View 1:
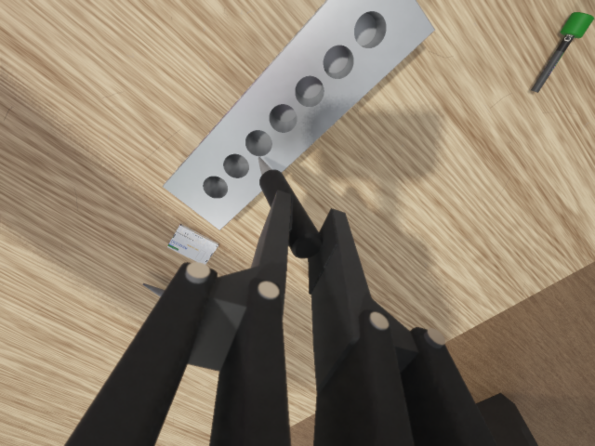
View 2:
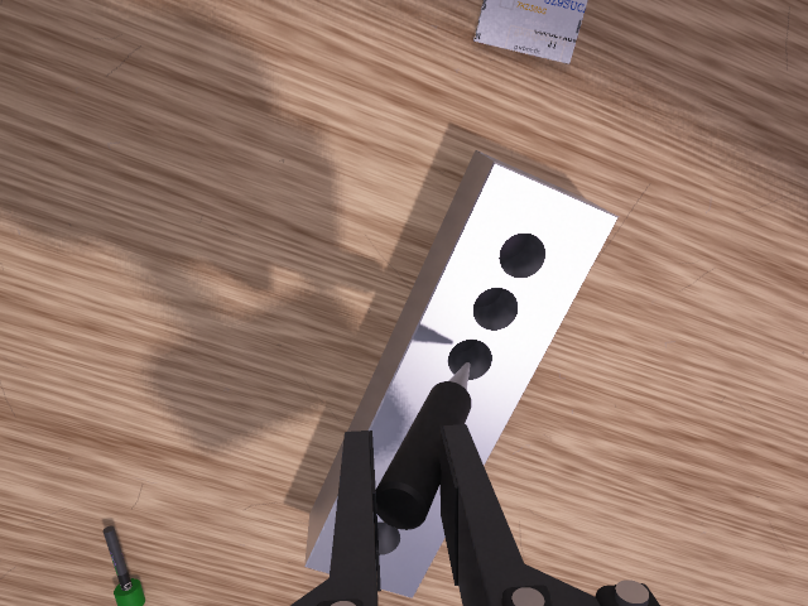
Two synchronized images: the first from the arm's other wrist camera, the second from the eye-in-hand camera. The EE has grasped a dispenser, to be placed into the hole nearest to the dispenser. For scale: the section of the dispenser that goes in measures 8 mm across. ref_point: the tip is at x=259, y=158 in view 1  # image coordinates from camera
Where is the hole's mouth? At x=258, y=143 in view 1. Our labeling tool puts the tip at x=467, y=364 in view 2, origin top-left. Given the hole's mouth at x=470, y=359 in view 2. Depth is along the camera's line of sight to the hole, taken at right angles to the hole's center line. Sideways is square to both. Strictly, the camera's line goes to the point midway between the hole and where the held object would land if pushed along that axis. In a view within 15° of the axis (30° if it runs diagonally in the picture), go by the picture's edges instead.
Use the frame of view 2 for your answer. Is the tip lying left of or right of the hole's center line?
left

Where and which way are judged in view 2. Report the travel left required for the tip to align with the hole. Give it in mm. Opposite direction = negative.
-1.3
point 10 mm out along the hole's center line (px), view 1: x=256, y=149
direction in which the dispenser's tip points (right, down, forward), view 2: [0.30, -0.34, 0.89]

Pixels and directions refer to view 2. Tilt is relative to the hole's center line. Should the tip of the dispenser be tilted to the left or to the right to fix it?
The tip should be tilted to the left.

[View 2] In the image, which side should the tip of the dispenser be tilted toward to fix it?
Left
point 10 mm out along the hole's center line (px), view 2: x=475, y=373
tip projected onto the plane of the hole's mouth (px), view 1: x=261, y=151
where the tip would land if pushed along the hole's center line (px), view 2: x=462, y=350
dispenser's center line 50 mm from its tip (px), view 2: x=425, y=453

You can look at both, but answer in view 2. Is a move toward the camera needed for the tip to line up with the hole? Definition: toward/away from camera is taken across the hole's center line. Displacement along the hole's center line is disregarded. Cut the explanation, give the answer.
no

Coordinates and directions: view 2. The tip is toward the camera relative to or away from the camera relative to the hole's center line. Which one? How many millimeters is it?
toward, 4.3 mm
